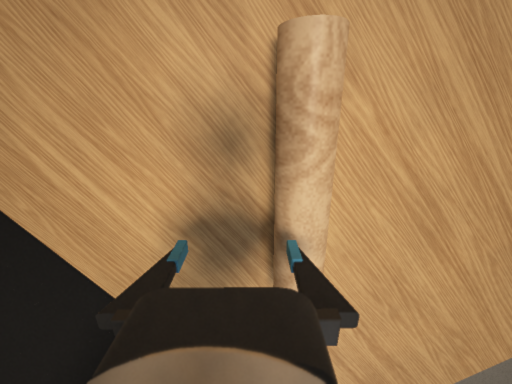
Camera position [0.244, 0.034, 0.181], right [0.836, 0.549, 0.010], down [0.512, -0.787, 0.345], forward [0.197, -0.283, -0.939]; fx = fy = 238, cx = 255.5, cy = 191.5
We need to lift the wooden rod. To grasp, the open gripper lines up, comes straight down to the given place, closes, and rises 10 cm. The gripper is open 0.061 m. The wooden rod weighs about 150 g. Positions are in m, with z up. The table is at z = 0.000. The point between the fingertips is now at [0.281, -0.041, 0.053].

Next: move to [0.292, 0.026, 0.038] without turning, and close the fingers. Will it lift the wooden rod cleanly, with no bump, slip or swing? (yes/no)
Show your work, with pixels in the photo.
Open fingertips: [262, 161] and [361, 161]
Their height above the table: 0.038 m
Way in: clear.
The fingers overlap it by 0.003 m from their tips.
They meet a corner or a slope.
That's too steep for friction to hold.
Answer: no

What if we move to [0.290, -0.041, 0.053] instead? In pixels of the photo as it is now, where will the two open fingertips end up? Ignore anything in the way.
[201, 252] and [298, 252]

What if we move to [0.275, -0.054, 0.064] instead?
[163, 268] and [266, 268]

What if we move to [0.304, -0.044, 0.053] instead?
[217, 266] and [312, 265]

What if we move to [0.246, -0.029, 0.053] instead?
[143, 202] and [249, 202]
